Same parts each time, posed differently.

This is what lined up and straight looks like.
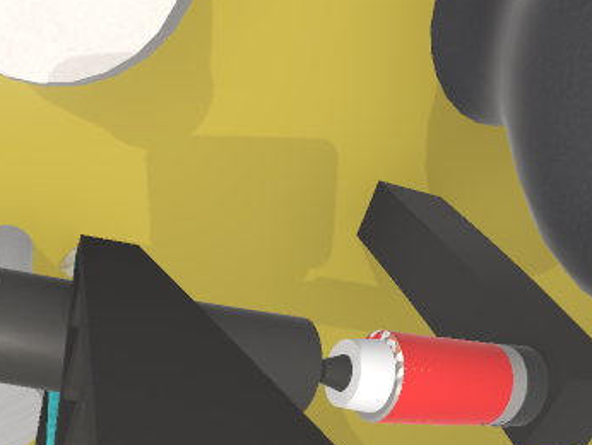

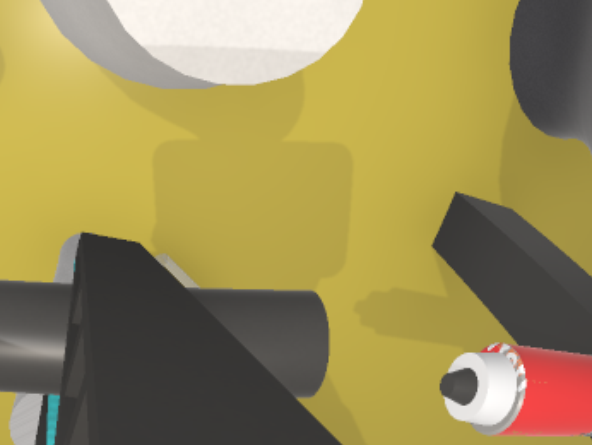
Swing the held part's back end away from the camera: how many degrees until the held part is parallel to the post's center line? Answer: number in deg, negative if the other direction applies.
-6.8
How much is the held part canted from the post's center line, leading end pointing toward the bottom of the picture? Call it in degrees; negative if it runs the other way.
-8.0
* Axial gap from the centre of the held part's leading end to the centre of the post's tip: 28.1 mm

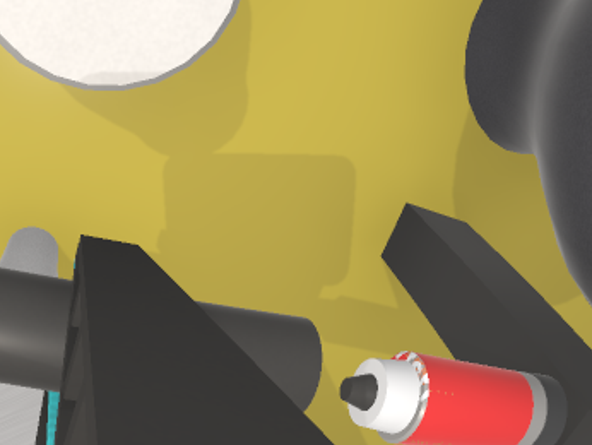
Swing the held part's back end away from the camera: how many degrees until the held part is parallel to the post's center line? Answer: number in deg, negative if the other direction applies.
1.1
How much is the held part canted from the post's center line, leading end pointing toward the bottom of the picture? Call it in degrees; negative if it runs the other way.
-3.5
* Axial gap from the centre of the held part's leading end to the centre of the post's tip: 10.1 mm

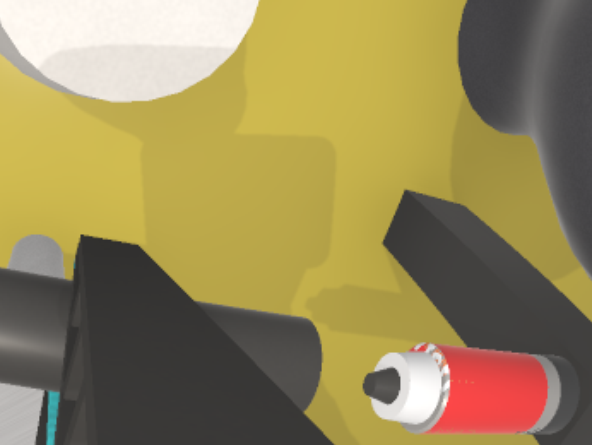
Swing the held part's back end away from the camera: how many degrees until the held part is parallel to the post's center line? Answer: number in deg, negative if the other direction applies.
0.0
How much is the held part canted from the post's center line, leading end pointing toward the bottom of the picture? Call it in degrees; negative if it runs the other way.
0.0
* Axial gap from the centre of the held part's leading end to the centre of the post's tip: 15.0 mm

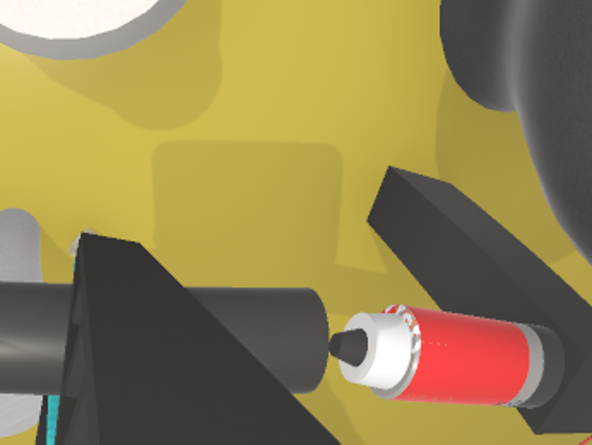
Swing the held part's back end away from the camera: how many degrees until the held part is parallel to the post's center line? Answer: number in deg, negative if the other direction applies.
-4.9
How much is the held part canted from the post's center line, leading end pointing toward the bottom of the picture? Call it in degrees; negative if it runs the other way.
-8.2
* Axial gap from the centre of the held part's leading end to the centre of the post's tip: 5.9 mm

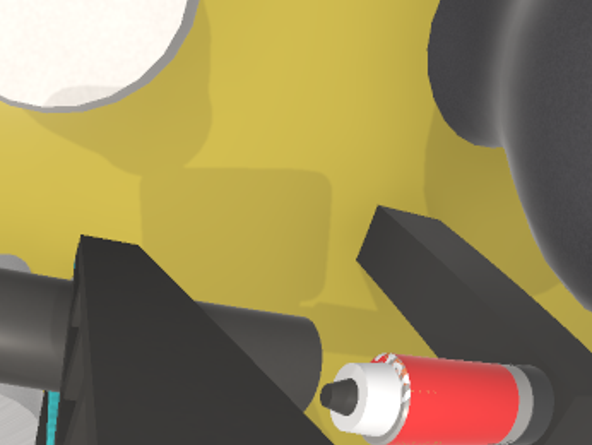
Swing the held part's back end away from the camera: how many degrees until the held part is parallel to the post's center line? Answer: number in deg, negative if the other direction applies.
0.0
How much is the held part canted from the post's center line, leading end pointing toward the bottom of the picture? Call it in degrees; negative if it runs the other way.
-0.2
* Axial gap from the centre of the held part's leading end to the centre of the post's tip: 6.2 mm

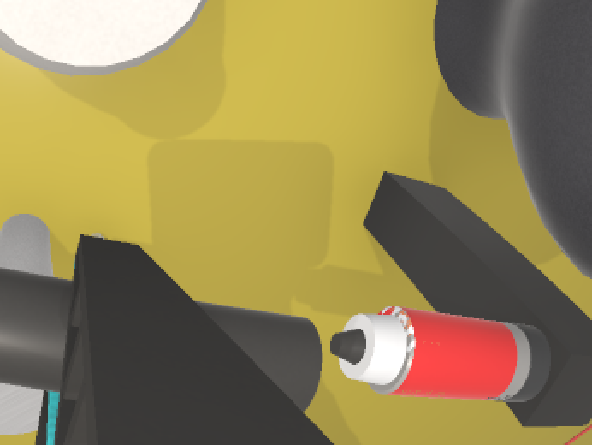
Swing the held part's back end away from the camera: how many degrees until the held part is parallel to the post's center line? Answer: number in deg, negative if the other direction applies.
0.0
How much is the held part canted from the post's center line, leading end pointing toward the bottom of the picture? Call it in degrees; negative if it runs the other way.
0.0
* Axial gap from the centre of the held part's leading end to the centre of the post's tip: 10.1 mm
